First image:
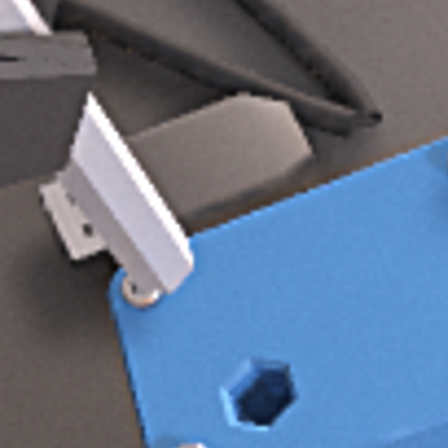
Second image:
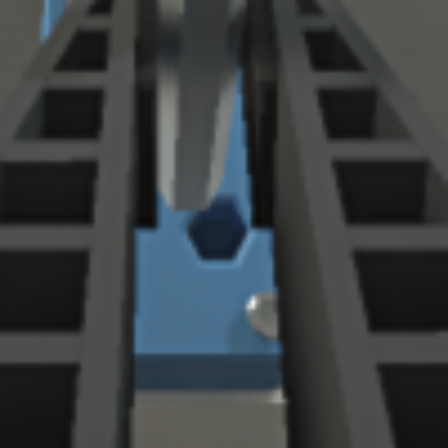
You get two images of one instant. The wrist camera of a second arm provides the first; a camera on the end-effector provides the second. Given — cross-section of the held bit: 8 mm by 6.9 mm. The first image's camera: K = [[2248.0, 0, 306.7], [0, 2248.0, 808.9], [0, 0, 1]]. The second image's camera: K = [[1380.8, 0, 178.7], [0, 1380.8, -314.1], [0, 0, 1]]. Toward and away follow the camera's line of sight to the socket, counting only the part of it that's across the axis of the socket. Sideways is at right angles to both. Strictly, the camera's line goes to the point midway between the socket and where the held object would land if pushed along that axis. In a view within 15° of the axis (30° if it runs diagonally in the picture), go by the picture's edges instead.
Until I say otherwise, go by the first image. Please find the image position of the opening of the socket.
(258, 393)
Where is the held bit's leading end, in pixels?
(163, 265)
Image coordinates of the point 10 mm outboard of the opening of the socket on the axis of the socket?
(233, 360)
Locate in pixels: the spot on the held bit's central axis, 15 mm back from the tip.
(119, 202)
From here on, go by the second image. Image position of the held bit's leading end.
(188, 181)
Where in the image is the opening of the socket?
(217, 229)
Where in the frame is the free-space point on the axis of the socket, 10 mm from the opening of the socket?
(220, 210)
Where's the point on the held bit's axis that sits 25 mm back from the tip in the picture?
(194, 107)
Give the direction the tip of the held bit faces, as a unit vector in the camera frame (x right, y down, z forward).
[-0.02, 0.60, 0.80]
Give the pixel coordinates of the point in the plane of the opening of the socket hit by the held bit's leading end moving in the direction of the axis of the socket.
(185, 241)
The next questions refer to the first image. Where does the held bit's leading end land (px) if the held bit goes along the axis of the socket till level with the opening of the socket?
(240, 367)
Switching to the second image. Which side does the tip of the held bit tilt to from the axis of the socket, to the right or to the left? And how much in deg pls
1° left
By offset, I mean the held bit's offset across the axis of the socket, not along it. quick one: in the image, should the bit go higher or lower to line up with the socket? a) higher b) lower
a
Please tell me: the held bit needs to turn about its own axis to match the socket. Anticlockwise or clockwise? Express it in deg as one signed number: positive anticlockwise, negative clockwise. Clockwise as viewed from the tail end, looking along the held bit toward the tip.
0
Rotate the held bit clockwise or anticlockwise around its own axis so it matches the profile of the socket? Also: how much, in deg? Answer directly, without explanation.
0°
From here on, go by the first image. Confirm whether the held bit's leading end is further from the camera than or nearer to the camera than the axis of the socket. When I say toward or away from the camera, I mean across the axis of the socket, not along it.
further
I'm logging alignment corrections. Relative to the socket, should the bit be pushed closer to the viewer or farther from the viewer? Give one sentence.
It should be pushed closer to the viewer.
